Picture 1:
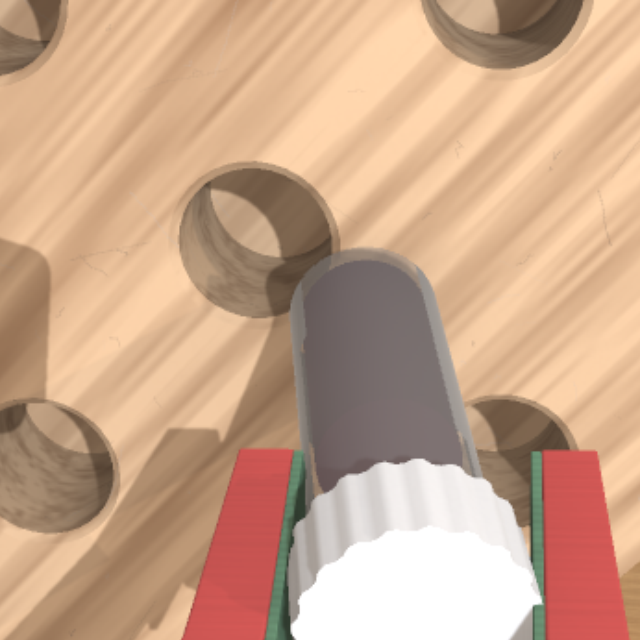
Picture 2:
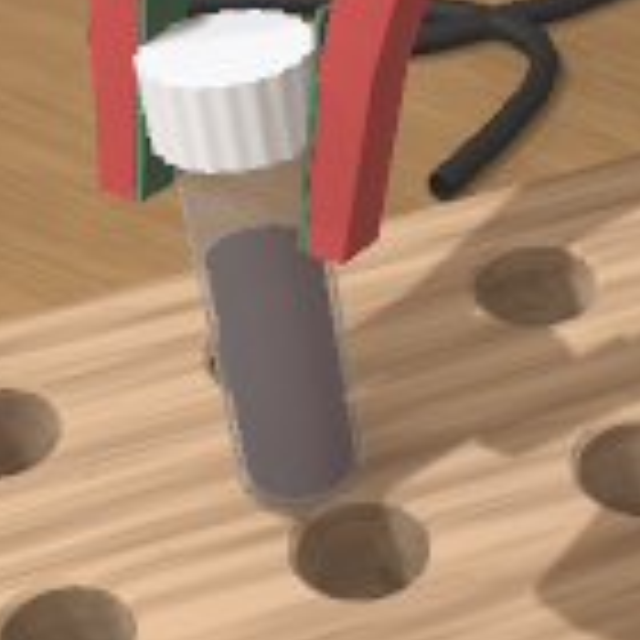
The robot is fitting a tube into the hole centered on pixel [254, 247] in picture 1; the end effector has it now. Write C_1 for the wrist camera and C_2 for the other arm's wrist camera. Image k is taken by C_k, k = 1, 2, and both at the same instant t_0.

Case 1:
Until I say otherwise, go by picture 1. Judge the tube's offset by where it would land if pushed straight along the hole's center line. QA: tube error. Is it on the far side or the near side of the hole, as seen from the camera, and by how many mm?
Far side, 3 mm
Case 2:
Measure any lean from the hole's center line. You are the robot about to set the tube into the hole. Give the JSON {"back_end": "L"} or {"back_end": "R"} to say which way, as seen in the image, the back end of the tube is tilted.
{"back_end": "R"}
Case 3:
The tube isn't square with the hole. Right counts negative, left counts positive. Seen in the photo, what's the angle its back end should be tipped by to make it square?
10°
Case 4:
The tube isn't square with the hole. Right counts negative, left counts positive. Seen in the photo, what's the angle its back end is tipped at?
-10°
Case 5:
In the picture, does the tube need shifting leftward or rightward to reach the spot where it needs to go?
It needs shifting leftward.
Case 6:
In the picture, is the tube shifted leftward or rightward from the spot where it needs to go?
It's shifted rightward.
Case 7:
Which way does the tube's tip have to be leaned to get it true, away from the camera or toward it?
Away
